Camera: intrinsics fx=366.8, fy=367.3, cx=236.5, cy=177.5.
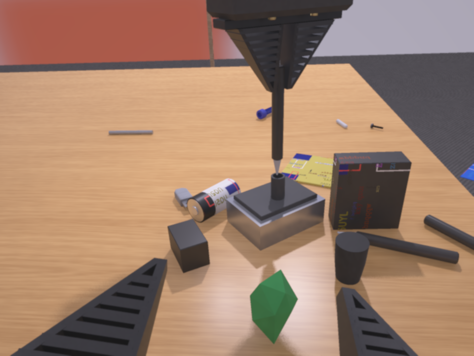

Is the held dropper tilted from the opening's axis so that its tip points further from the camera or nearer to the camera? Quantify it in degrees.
0°

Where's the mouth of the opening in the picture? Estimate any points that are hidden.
[277, 175]

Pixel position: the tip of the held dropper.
[277, 174]

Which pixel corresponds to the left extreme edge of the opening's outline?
[272, 175]

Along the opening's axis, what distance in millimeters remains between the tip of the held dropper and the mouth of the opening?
1.1 mm

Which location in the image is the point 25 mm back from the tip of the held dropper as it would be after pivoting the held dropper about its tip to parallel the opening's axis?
[277, 148]

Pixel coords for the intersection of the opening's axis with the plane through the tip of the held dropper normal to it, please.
[277, 174]

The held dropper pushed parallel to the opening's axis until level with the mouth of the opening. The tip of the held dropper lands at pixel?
[277, 175]
